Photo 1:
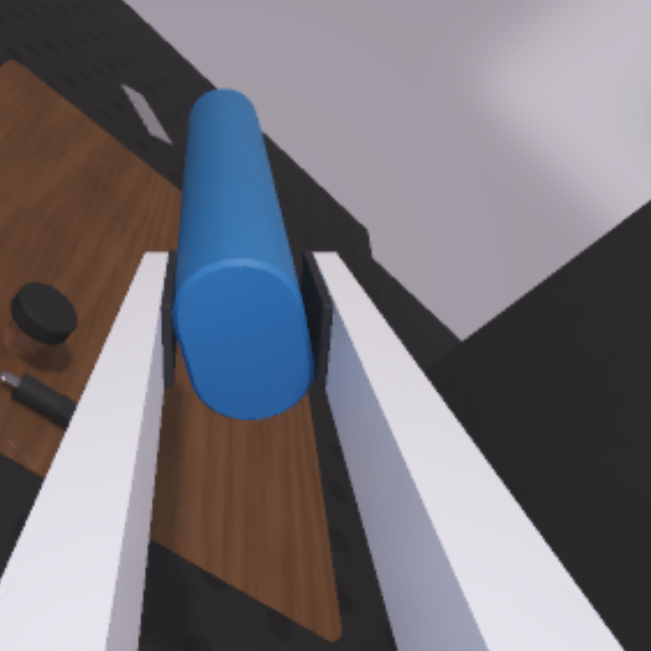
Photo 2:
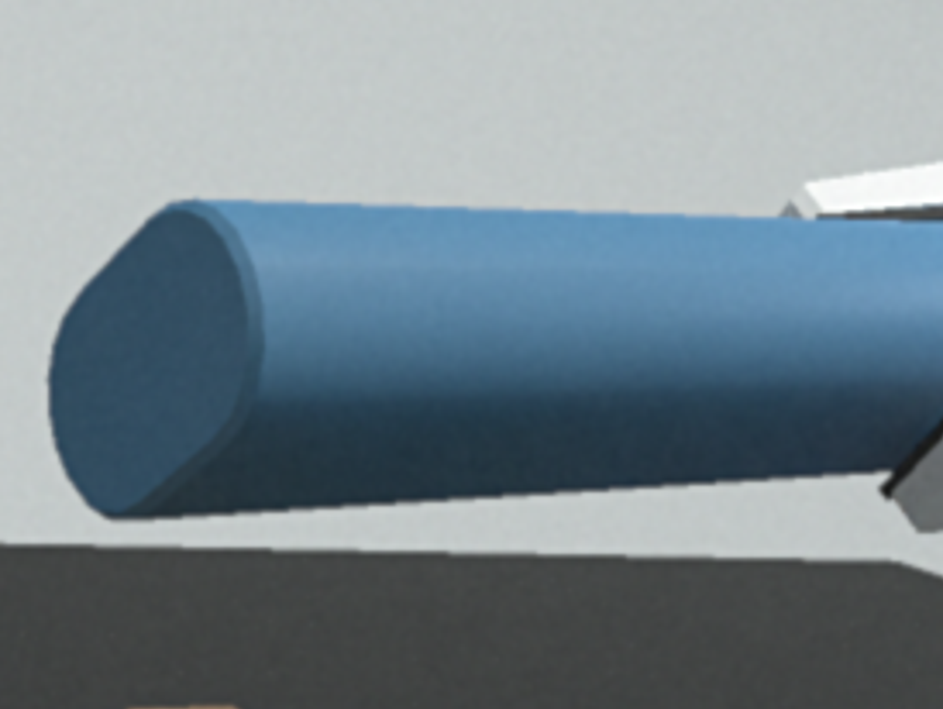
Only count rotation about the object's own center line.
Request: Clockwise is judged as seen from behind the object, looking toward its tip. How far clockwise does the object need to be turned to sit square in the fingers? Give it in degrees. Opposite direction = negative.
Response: 13

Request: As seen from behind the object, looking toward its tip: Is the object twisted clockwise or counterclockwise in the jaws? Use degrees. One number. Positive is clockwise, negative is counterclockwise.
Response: -13
